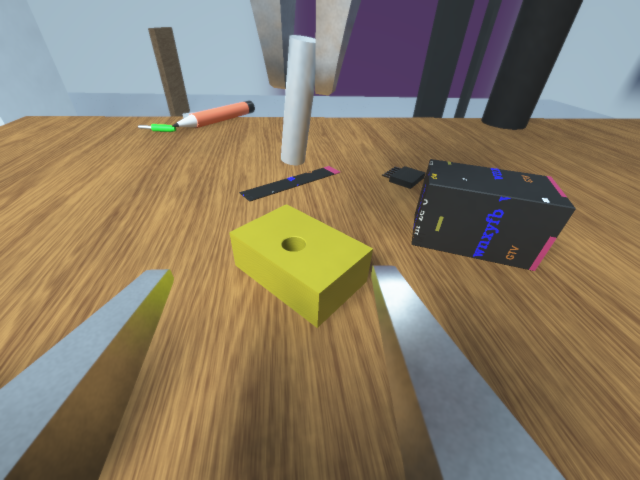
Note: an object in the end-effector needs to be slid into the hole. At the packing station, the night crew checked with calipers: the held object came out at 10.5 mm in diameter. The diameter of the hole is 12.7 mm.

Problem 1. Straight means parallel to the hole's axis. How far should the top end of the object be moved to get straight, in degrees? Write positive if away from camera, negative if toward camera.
+6°
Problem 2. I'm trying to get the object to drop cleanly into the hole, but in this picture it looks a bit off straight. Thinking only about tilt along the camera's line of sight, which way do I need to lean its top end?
Away from the camera
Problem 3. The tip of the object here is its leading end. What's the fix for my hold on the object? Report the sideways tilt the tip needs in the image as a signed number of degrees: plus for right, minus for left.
6°
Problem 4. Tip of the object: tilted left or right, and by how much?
Left by 6°
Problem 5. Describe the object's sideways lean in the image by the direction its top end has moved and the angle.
Right, 6°
